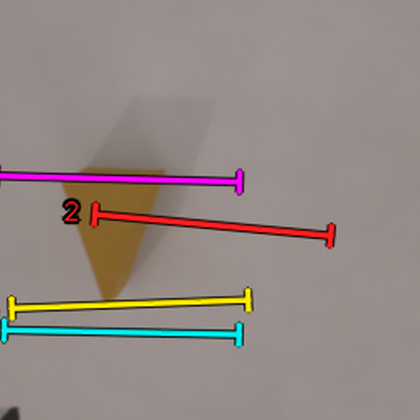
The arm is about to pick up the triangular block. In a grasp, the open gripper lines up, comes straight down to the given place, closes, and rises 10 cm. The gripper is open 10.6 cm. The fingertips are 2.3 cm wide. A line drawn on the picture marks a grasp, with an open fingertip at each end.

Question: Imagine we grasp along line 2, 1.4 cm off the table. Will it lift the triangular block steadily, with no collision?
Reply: No
